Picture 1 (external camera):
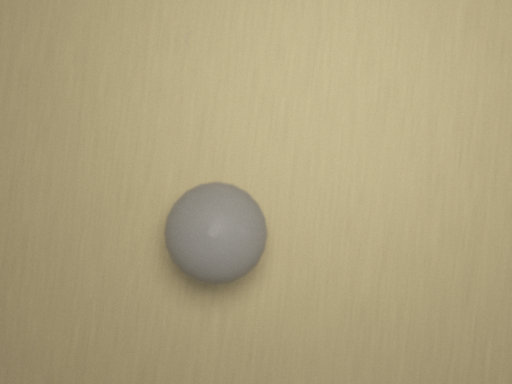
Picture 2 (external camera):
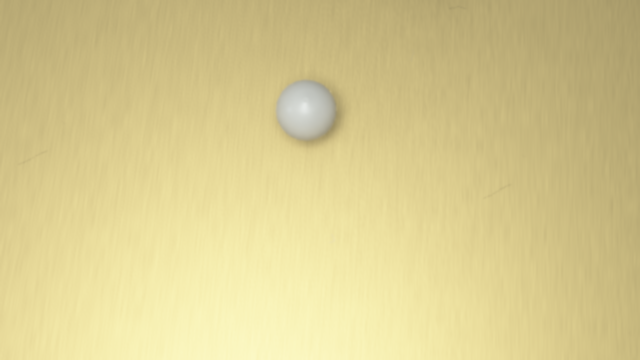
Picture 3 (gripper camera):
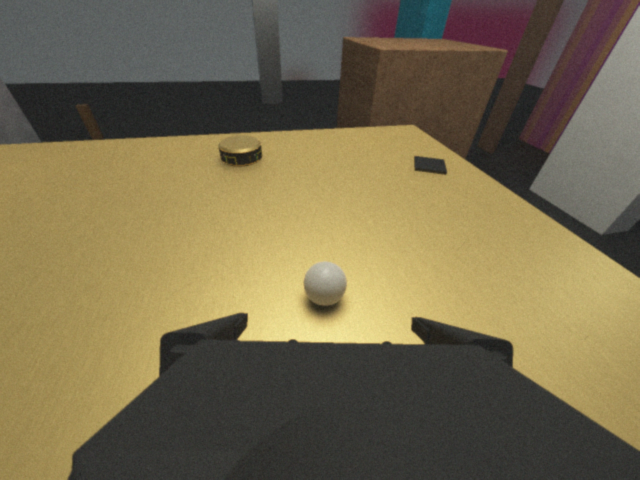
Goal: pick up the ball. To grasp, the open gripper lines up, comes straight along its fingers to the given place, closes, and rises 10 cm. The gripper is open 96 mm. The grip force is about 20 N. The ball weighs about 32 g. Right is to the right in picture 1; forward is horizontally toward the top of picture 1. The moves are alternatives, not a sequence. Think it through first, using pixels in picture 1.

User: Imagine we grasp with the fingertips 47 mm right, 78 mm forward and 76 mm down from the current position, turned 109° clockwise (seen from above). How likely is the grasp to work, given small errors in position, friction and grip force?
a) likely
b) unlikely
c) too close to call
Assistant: Open fingertips: (165, 358) and (304, 190)
Their height above the table: 34 mm
Way in: clear.
The fingers overlap it by 24 mm from their tips.
They meet a corner or a slope.
That's too steep for friction to hold.
Answer: b

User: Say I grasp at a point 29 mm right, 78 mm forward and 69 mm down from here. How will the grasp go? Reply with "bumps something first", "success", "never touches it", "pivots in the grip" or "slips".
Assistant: Open fingertips: (89, 236) and (296, 314)
Their height above the table: 41 mm
Way in: clear.
Between the pads: nothing. They close 3 mm short of it.
Answer: never touches it

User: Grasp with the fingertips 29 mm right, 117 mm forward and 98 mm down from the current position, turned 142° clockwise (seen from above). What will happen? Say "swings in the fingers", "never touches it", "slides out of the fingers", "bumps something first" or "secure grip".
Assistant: Open fingertips: (102, 220) and (295, 159)
Their height above the table: 12 mm
Way in: clear.
The fingers overlap it by 4 mm from their tips.
They meet a corner or a slope.
That's too steep for friction to hold.
Answer: slides out of the fingers

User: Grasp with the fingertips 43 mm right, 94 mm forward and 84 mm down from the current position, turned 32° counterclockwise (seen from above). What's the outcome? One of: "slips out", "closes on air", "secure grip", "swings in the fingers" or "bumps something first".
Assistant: Open fingertips: (123, 260) and (330, 217)
Their height above the table: 26 mm
Way in: clear.
The fingers overlap it by 19 mm from their tips.
Width at the pads: 44 mm
Once gripped, the pads press on it about 20° from head-on.
Weight: about 32 g
Center of mass: (216, 233)
The pads can hold that.
Answer: secure grip
